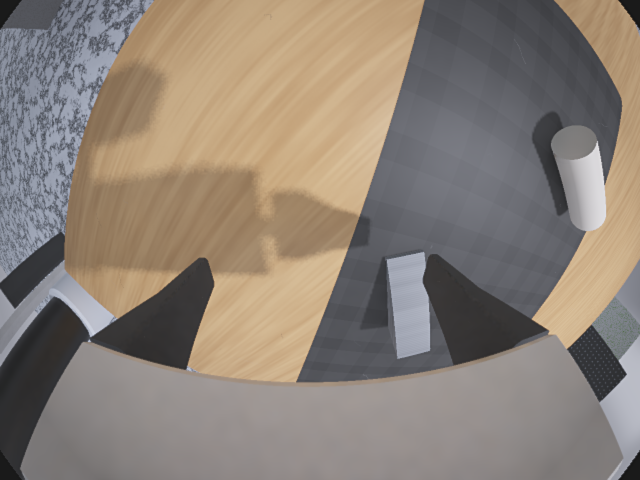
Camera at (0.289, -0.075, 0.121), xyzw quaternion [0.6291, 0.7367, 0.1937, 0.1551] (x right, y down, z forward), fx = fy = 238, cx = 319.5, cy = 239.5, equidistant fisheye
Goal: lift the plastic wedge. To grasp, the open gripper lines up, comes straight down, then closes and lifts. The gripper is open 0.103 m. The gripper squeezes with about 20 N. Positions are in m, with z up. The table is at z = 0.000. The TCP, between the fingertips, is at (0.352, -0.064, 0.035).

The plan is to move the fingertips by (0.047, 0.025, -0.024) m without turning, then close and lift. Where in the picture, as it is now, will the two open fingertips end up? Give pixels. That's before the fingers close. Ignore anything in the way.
(267, 311) and (417, 306)

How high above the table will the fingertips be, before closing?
0.011 m

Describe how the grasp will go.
A finger hits the plastic wedge on the way in.

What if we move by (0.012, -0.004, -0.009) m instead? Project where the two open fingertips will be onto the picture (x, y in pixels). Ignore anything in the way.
(212, 279) and (405, 277)

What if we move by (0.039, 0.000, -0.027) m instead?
(231, 294) and (387, 293)

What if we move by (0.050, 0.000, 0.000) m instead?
(221, 335) and (391, 335)

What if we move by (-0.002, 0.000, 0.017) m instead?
(197, 290) and (440, 286)

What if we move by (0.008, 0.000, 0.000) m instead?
(212, 283) and (419, 280)

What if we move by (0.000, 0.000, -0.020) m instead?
(224, 250) and (411, 247)
